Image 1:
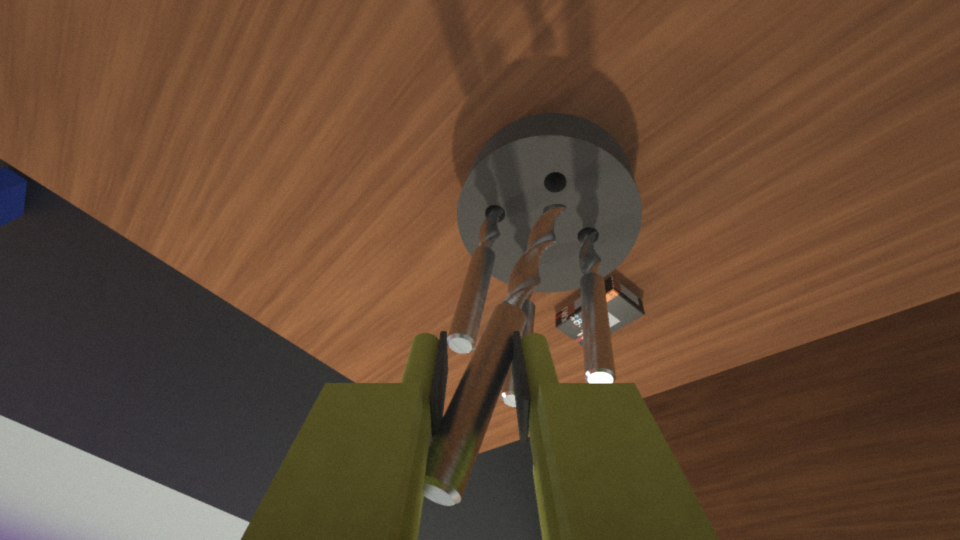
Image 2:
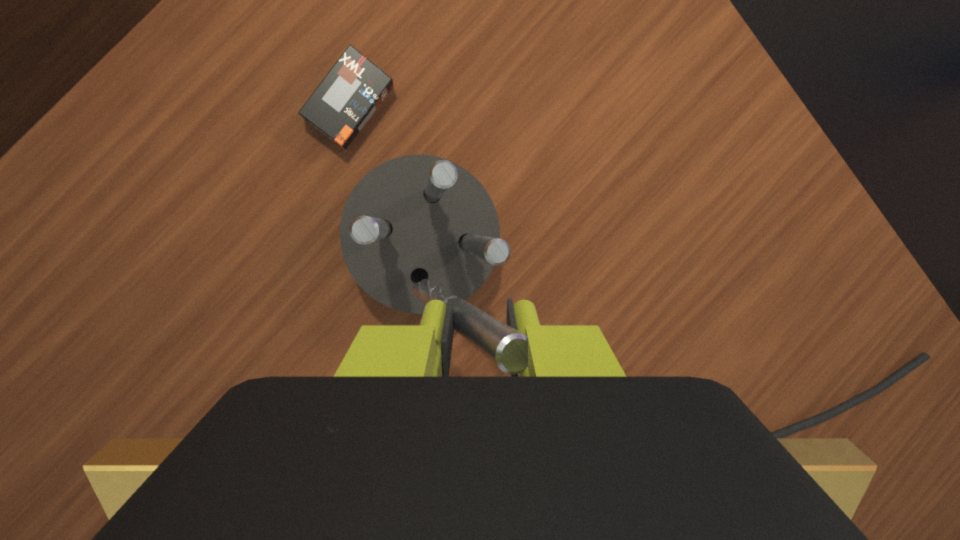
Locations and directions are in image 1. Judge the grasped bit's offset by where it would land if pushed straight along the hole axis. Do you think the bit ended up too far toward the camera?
Yes
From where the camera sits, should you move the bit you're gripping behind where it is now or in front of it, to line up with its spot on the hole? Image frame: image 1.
Behind
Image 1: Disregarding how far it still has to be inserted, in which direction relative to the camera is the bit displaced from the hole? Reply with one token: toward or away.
toward
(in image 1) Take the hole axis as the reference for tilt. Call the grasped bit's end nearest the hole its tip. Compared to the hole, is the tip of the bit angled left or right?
Right.
